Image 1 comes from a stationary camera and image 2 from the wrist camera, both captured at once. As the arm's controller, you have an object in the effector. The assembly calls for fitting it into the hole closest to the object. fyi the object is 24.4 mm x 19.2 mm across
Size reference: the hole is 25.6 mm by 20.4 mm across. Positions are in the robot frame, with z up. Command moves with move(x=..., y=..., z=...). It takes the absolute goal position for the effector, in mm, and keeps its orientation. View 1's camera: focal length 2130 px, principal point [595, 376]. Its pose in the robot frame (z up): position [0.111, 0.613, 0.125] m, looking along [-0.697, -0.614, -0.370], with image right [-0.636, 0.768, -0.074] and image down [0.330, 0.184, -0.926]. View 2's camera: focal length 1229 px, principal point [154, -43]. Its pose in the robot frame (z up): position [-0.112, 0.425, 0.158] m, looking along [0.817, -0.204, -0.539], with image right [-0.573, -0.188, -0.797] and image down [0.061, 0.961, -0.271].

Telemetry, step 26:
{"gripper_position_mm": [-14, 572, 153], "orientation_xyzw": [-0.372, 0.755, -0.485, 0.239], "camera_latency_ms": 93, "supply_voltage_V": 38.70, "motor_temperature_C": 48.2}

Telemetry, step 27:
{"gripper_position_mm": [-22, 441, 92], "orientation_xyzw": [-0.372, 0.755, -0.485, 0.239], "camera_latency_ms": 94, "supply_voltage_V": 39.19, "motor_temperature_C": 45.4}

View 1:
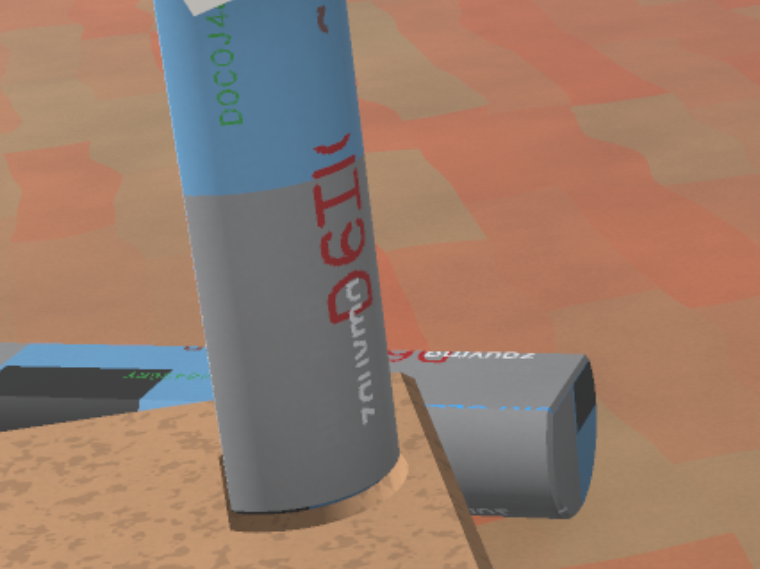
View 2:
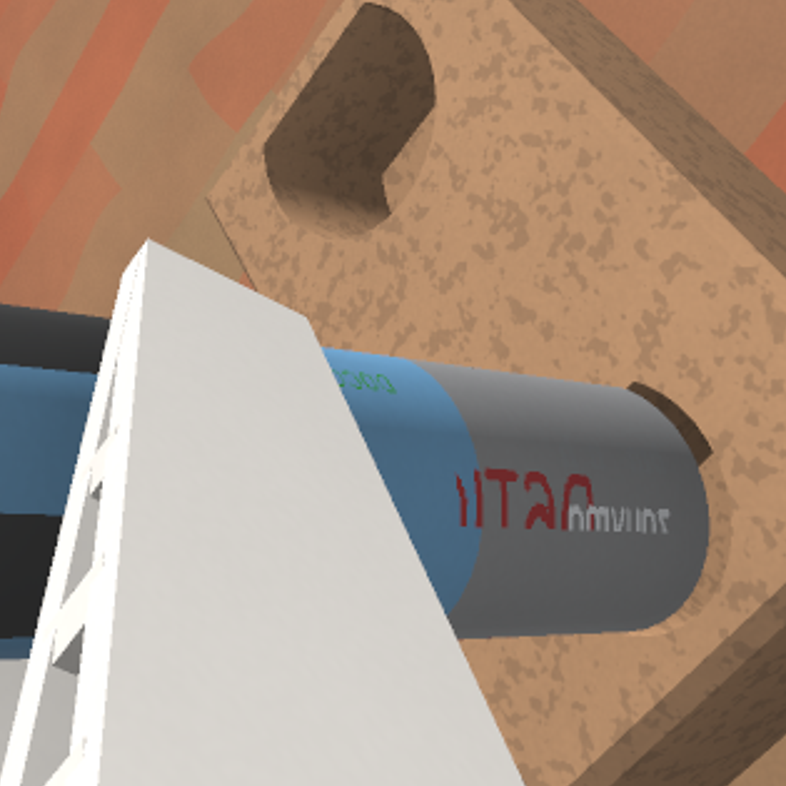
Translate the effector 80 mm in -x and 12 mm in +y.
move(x=-102, y=453, z=92)
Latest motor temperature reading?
45.4 C
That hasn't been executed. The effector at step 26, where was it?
[-14, 572, 153]
